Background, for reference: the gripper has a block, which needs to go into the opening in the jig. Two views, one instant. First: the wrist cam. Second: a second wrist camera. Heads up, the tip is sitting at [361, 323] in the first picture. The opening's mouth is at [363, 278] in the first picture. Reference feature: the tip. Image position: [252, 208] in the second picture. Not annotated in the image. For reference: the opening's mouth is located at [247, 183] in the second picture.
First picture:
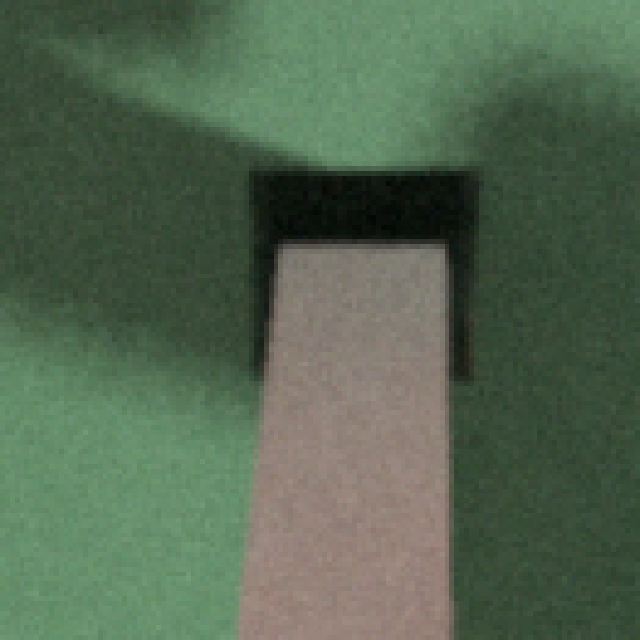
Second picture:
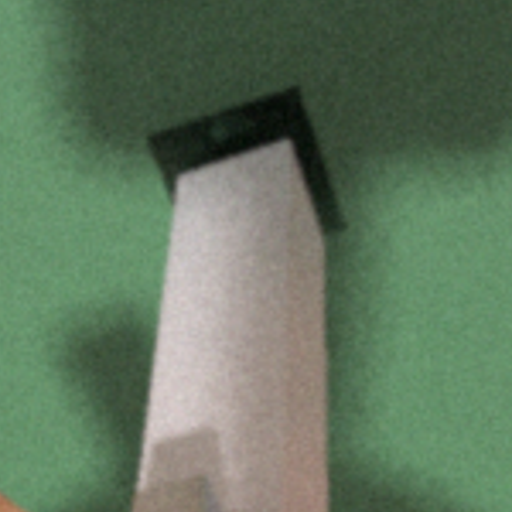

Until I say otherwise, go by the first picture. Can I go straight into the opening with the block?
Yes. It's lined up and straight, so push it straight in.
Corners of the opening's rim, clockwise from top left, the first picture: [249, 168], [481, 168], [470, 382], [252, 381]
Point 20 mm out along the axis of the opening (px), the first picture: [360, 377]
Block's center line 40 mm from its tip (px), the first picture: [350, 556]
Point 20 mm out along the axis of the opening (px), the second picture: [241, 258]
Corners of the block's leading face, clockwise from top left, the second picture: [178, 175], [289, 138], [323, 240], [217, 274]
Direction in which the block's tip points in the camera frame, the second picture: [0.08, -0.67, 0.74]
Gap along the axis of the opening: 7.6 mm
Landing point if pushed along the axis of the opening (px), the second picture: [254, 181]
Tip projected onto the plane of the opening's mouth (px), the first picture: [362, 287]
